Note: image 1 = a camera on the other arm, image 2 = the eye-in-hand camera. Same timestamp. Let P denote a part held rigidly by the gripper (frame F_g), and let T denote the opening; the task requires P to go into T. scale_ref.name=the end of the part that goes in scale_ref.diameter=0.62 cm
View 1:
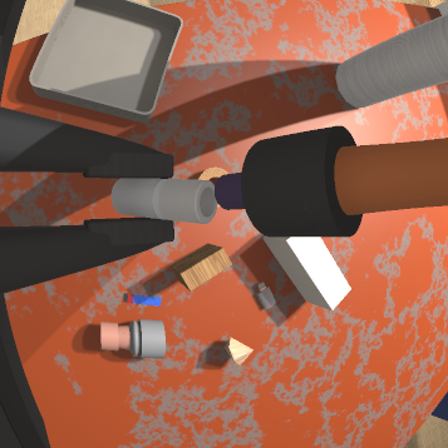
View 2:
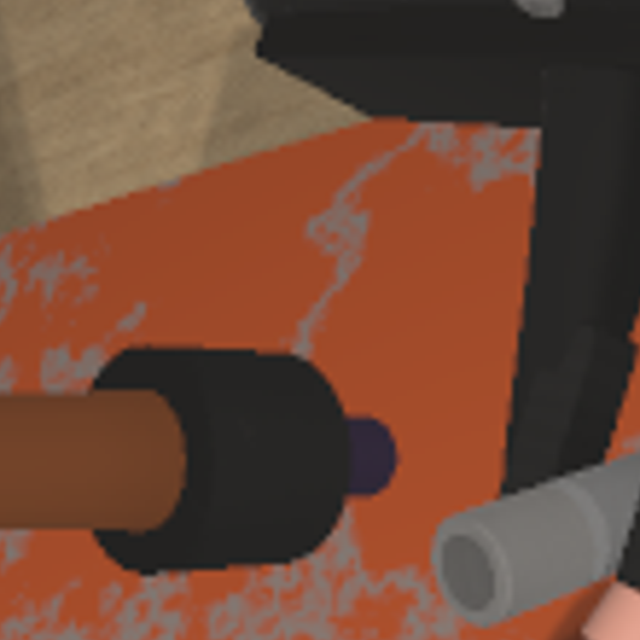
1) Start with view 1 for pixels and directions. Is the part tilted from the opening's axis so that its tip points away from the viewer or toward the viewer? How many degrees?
15° away
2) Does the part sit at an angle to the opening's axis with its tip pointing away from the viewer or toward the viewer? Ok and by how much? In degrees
15° away
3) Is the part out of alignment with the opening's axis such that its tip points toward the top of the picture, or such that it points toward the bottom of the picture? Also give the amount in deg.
6° down
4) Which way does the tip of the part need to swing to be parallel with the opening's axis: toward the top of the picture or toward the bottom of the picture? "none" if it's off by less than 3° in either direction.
Up
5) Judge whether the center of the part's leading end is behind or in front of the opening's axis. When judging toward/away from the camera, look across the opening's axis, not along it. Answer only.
In front
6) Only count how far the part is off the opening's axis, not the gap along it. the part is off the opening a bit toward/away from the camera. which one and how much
toward, 14.5 mm
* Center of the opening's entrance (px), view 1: (207, 202)
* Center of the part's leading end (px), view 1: (226, 192)
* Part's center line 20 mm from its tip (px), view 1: (333, 182)
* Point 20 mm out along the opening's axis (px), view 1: (290, 207)
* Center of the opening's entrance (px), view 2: (467, 572)
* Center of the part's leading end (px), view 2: (369, 456)
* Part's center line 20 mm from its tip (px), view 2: (165, 459)
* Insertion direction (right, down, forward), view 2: [0.74, -0.21, 0.64]
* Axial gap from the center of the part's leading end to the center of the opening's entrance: 12.5 mm
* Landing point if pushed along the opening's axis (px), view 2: (487, 421)
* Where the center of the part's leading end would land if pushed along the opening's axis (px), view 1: (170, 189)
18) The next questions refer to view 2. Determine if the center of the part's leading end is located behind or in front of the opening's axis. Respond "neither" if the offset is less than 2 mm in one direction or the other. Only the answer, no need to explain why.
In front
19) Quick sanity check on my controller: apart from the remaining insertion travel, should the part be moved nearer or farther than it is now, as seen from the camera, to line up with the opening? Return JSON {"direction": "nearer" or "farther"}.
{"direction": "farther"}
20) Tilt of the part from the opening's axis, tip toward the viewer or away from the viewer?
Away
